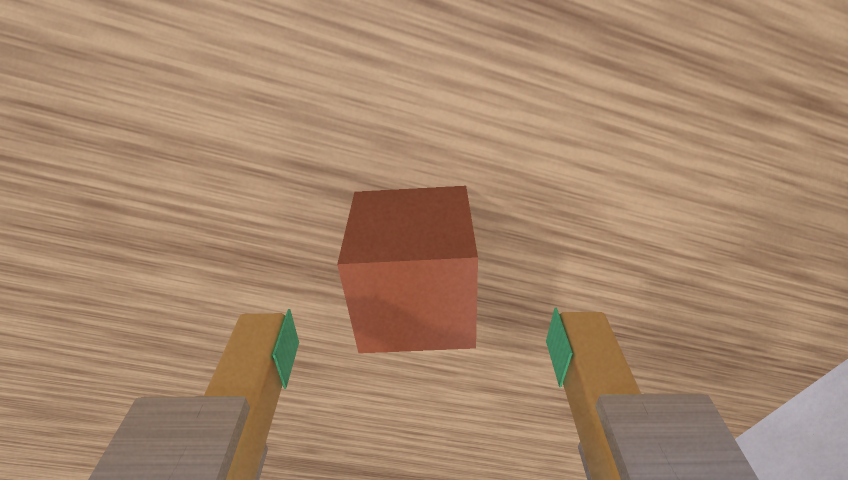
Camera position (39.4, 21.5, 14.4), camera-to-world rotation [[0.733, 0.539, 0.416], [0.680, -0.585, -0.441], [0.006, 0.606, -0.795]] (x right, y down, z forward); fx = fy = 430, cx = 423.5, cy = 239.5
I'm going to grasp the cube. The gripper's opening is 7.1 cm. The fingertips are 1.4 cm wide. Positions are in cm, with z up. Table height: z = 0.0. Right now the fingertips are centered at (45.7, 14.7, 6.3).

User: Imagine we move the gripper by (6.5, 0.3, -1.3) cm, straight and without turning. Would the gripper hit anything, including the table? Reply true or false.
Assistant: false
